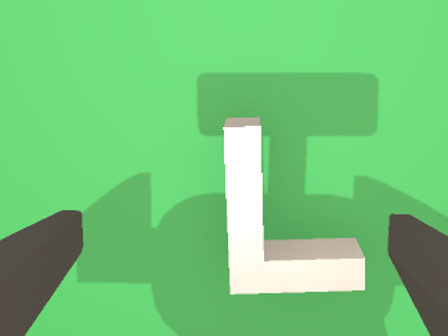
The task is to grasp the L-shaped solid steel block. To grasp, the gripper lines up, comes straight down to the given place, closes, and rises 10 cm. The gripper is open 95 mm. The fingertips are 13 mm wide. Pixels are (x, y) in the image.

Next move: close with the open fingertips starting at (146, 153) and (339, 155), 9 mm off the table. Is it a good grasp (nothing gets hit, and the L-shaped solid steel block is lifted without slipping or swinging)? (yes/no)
yes
